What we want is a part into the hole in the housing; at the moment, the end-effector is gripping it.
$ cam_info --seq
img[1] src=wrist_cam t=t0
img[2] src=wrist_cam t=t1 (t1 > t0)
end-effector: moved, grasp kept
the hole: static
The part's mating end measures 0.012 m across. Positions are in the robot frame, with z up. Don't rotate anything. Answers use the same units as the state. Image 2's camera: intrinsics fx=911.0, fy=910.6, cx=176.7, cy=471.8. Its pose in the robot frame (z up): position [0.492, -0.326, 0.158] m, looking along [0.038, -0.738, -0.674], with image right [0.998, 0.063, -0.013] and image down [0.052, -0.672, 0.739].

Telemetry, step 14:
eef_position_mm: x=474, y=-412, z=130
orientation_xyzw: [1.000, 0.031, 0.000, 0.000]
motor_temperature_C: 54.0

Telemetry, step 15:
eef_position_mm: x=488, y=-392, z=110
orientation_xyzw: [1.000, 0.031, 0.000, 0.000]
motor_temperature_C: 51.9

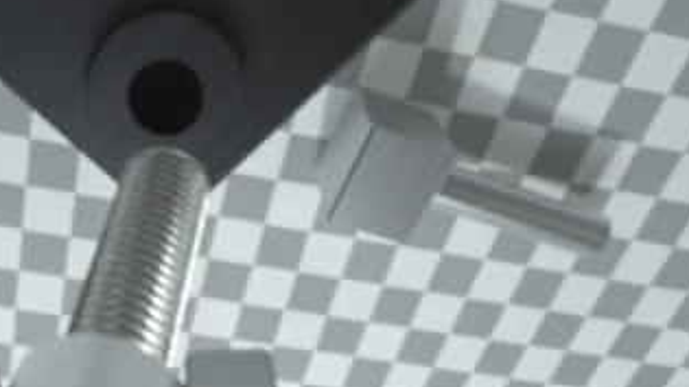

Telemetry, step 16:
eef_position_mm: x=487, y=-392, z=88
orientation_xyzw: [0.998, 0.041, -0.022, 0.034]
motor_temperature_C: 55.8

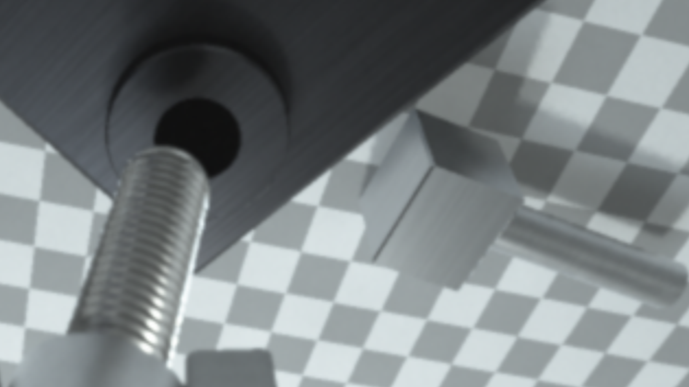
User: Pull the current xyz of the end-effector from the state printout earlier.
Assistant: x=487, y=-392, z=88
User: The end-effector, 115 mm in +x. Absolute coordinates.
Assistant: x=602, y=-392, z=88
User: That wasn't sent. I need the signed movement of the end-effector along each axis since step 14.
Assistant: x=13, y=20, z=-42
